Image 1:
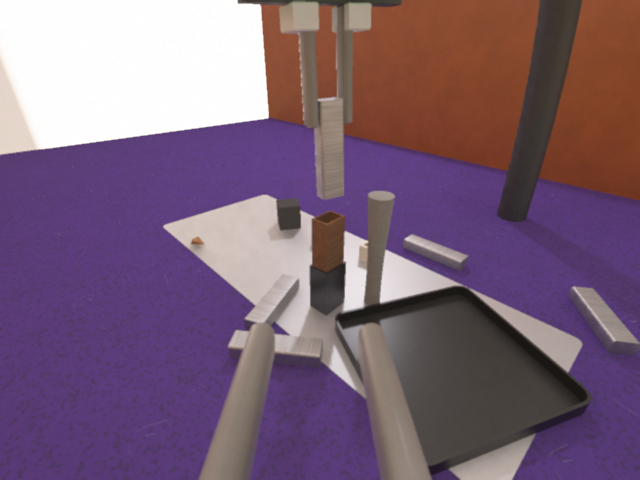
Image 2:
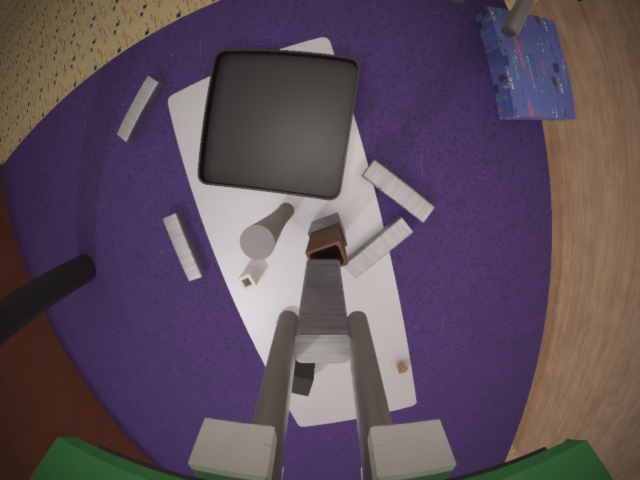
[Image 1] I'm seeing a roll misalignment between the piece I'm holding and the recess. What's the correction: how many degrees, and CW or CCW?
21° CCW
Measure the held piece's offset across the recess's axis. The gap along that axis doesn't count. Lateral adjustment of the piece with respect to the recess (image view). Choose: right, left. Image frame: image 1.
Left
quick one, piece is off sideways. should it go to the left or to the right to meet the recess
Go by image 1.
to the left
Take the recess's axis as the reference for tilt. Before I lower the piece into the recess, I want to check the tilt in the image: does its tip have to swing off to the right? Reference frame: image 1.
No
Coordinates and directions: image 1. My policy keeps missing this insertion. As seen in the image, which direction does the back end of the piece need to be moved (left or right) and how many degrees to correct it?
Right, 2 degrees
